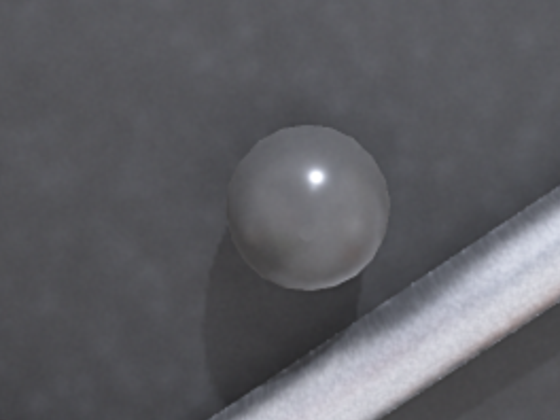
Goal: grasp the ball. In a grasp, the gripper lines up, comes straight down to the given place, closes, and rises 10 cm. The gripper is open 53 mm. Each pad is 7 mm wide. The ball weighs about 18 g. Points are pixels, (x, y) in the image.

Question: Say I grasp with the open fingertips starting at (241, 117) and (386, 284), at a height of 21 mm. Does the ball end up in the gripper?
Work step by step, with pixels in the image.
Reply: Way in: clear.
The fingers overlap it by 17 mm from their tips.
Width at the pads: 37 mm
Once gripped, the pads press on it about 10° from head-on.
Weight: about 18 g
Center of mass: (307, 206), 2 mm horizontally from the middle of where it's gripped
The pads can hold that.
Answer: Yes.
